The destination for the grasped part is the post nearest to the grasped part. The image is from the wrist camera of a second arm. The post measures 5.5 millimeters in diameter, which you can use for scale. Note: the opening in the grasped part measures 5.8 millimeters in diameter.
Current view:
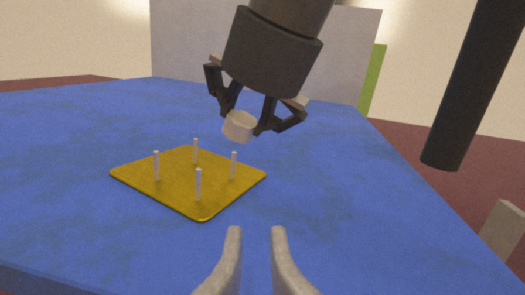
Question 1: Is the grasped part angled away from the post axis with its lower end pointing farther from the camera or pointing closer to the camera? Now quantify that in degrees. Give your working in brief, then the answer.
If it were straight, the grasped part would be seen about 72° from end-on
It's seen about 58° from end-on
Its back end leans 72 - 58 = 14° closer to the camera, so its lower end points farther from the camera
Final answer: Farther, 14°
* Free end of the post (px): (234, 152)
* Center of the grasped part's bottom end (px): (237, 133)
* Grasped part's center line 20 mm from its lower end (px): (243, 118)
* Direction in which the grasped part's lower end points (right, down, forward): [-0.36, 0.75, 0.55]
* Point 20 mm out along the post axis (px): (235, 135)
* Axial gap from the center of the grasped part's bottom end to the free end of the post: 22.1 mm
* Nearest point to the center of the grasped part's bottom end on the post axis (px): (236, 133)
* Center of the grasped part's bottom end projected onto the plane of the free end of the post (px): (235, 152)
